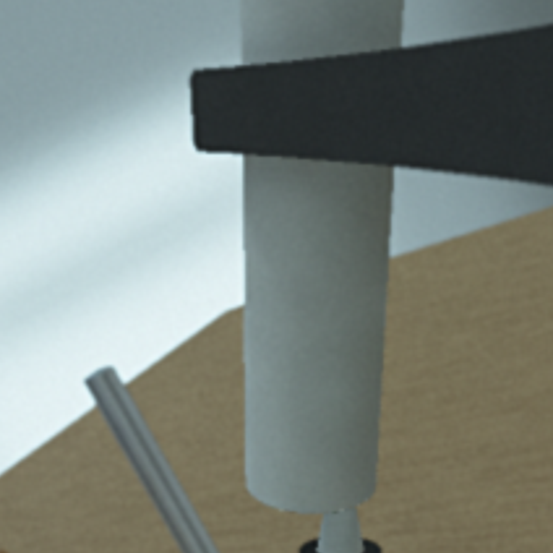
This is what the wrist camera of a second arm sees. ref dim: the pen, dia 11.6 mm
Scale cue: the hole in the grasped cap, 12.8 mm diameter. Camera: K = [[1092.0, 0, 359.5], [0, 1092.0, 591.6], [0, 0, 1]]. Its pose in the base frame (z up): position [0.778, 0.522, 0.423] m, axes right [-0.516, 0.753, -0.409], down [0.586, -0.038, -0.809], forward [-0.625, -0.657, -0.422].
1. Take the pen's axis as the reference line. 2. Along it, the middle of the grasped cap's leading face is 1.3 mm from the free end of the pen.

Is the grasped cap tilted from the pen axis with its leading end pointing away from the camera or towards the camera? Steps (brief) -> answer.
If it were straight, the grasped cap would be seen about 73° from end-on
It's seen about 64° from end-on
Its rear end leans 73 - 64 = 9° towards the camera, so its leading end points away from the camera
Final answer: away
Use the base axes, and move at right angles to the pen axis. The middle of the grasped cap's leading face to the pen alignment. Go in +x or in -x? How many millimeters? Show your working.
Move right ≈ 3.6 mm, along [-0.54, 0.73, -0.42]
Move away from the camera ≈ -0.5 mm, along [-0.79, -0.61, -0.06]
x: 3.6 × -0.54 + -0.5 × -0.79 = -1.5 mm
Final answer: 1.5 mm -x
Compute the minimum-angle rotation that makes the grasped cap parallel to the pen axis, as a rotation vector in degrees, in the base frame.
[6, -5, 4]
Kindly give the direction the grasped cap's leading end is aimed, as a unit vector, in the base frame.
[0.19, -0.41, -0.89]
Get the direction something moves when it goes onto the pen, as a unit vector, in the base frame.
[0.30, -0.30, -0.91]
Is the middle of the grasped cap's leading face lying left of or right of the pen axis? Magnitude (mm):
3.6 mm left
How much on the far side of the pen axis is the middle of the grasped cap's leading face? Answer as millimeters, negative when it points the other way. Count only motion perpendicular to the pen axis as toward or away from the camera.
+0.5
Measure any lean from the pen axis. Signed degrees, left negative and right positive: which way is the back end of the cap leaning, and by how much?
+2°
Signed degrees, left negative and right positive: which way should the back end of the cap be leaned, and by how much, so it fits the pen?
-2°
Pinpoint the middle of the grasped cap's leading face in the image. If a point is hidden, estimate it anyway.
(311, 485)
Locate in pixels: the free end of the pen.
(340, 496)
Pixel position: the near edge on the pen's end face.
(340, 501)
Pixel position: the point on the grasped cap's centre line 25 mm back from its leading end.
(315, 280)
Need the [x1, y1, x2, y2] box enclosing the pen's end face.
[326, 492, 354, 501]
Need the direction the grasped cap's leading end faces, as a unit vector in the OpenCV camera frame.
[-0.04, 0.85, 0.52]
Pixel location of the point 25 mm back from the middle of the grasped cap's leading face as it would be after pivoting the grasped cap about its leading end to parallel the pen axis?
(308, 273)
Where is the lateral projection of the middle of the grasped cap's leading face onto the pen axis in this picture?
(340, 486)
